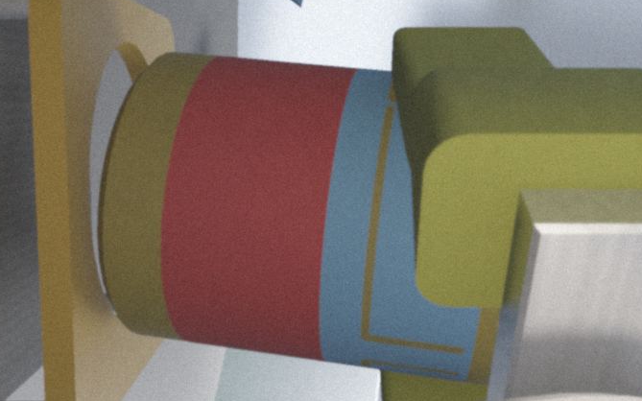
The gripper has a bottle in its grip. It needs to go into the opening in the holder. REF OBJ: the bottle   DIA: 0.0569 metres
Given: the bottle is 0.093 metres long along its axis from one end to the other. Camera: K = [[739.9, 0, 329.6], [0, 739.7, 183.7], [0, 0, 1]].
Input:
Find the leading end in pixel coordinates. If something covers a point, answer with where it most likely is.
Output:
(157, 192)
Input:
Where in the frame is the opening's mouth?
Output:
(134, 182)
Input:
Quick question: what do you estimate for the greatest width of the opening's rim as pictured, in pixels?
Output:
279 px
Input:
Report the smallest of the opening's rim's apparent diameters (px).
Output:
76 px
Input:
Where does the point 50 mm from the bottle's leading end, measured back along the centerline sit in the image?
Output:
(402, 220)
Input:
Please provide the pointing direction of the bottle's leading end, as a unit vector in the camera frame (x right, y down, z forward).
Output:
[-0.98, -0.11, 0.14]
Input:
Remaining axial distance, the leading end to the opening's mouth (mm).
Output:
6.4 mm
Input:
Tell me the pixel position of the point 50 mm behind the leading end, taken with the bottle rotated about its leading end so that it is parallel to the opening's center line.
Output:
(403, 192)
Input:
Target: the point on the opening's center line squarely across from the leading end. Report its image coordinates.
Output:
(164, 182)
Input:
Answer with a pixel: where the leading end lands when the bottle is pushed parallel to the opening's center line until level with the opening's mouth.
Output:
(125, 192)
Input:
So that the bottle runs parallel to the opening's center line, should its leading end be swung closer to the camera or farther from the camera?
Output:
Closer
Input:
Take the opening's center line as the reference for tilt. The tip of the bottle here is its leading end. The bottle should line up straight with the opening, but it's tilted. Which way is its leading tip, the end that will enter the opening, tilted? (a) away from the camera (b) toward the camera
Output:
a
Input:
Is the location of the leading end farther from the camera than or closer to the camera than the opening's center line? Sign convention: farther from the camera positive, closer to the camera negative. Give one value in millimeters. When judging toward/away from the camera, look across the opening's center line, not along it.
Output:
-6.3
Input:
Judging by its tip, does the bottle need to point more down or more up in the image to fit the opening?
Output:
down
